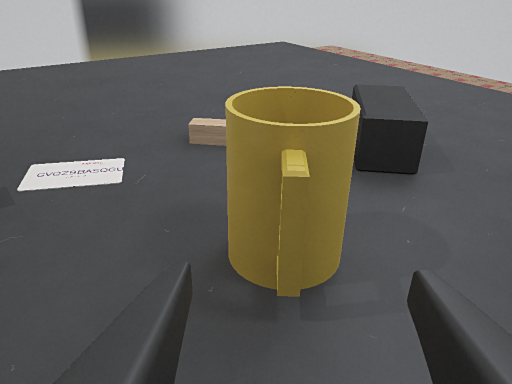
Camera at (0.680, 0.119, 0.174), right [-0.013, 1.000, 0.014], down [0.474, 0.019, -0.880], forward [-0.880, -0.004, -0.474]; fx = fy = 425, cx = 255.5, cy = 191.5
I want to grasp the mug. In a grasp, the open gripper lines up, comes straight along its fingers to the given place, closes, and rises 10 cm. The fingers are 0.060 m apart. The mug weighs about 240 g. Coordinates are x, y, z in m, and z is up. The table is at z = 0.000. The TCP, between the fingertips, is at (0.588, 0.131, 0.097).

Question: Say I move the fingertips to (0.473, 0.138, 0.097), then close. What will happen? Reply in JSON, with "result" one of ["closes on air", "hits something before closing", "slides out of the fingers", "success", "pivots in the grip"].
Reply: {"result": "success"}
